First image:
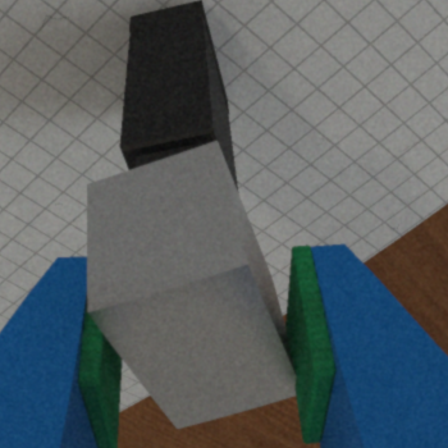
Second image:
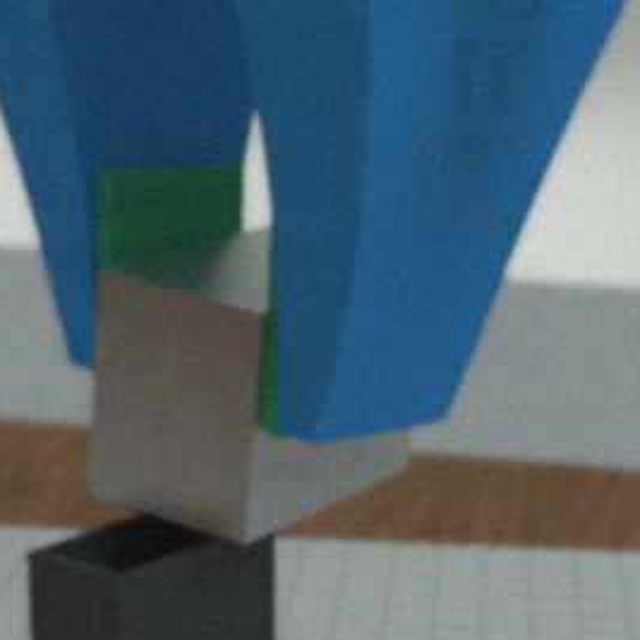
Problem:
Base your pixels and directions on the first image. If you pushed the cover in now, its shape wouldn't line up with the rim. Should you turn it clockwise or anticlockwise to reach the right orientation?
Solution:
Turn it clockwise.
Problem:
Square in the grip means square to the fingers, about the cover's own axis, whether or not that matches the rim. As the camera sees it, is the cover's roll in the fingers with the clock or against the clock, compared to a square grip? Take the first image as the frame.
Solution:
against the clock
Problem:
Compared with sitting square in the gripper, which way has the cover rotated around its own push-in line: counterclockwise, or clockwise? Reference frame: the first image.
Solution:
It has rotated counterclockwise, by 16 degrees.
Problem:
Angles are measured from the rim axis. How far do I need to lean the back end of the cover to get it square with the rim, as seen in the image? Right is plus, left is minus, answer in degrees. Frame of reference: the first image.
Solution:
-5°
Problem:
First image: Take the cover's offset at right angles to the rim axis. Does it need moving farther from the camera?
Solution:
Yes.
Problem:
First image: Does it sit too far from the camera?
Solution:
No.
